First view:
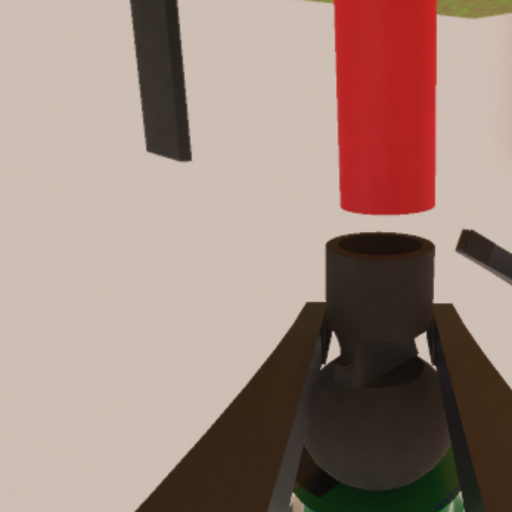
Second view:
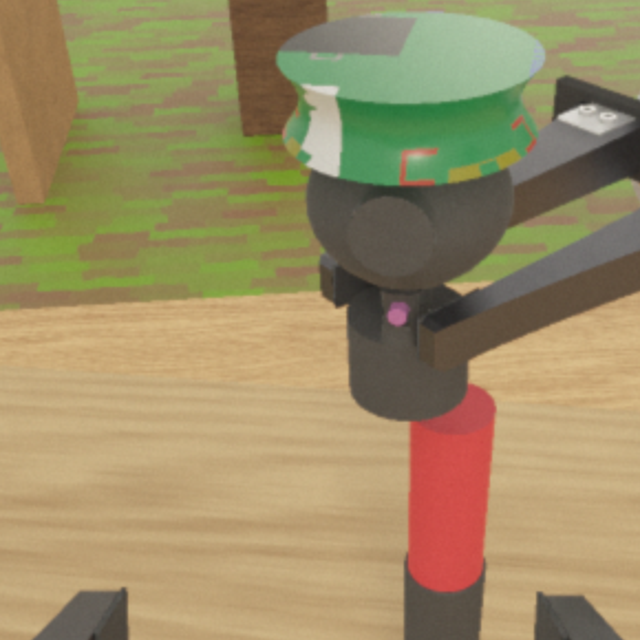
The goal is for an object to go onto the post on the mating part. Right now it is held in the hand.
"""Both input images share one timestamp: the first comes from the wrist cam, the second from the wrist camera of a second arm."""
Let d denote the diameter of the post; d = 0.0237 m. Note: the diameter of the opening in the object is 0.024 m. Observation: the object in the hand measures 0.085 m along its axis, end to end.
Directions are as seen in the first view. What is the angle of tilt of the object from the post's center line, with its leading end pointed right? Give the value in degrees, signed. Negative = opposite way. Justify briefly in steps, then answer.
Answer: Leading end at (380, 243)
50 mm back along its center line: (378, 405)
If it were straight, that would be at (382, 403)
The difference has a component of 4.5 px left
At about 3.31 px/mm, that's 4.5 / 3.31 = 1.4 mm
Its back end leans asin(1.4 / 50) = 2° that way, so its leading end points right
Answer: 2
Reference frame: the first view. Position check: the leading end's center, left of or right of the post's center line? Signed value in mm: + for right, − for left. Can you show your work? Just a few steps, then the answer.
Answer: Leading end at (380, 243), post at (387, 205)
Gap along the axis ≈ 14.0 mm
Pushed straight on, it lands at (379, 195)
Its miss has a component of 8.0 px left
Scale that way ≈ 3.8 px/mm
Offset = 8.0 / 3.8 = 2.1 mm
Answer: -2.1
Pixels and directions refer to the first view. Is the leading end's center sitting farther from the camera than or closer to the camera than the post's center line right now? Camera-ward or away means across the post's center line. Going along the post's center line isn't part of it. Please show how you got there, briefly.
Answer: The first view: leading end at (380, 243), post at (387, 205)
The second view: leading end at (408, 385), post at (452, 406)
Let g be the gap along the axis, d the offset away from the first view's camera, and s the offset to the right in the first view
s ≈ -2.1 mm
In the first view it looks 10.9 mm out along the axis: 0.98 g - 0.19 d = 10.9
In the second view it looks -11.8 mm across the axis (right is positive): -0.7 d + 0.71 s = -11.8
Solving: g = 14.0 mm, d = 14.7 mm
Answer: Farther
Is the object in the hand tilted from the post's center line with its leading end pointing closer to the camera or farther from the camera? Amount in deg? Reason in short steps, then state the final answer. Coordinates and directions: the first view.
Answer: Leading end at (380, 243)
50 mm back along its center line: (378, 405)
If it were straight, that would be at (382, 403)
The difference has a component of 1.7 px closer to the camera
At about 1.83 px/mm, that's 1.7 / 1.83 = 0.9 mm
Its back end leans asin(0.9 / 50) = 1° that way, so its leading end points farther from the camera
Answer: Farther, 1°
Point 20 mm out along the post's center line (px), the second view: (455, 348)
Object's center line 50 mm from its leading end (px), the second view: (409, 208)
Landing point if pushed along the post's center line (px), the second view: (408, 426)
